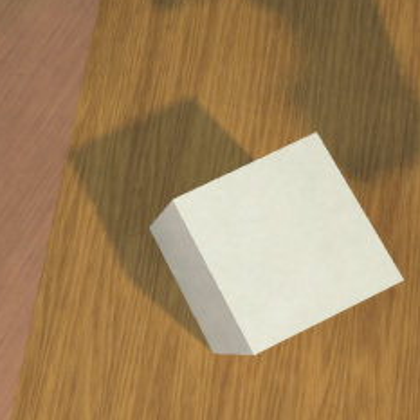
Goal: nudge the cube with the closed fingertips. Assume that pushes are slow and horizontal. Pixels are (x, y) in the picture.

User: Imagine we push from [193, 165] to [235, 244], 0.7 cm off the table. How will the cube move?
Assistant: It slides along with almost no turn.

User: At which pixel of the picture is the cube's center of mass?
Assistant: [261, 250]

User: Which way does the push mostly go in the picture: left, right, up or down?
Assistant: down
